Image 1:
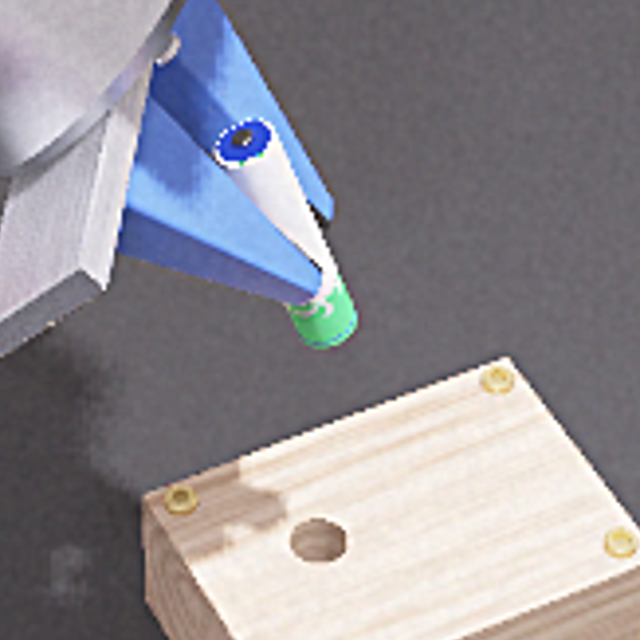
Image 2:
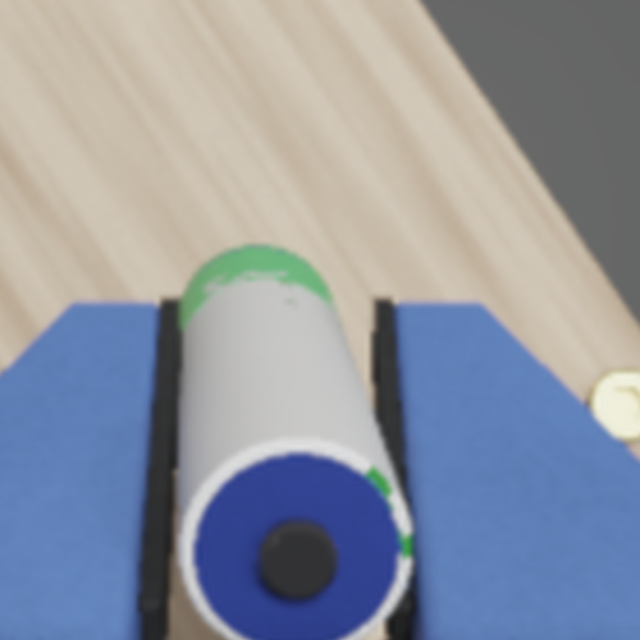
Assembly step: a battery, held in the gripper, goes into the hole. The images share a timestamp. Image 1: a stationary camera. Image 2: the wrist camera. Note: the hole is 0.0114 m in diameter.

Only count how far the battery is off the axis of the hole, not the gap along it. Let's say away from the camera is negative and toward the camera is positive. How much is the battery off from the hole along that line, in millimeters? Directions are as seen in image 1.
-1.6 mm

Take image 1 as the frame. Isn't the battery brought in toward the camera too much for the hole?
No

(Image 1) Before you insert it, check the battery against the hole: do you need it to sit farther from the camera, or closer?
Closer

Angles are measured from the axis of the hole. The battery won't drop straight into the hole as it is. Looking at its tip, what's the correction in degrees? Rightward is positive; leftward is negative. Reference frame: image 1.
-20°

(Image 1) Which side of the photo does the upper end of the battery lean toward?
The left.

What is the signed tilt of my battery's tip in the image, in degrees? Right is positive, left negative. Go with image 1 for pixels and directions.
20°
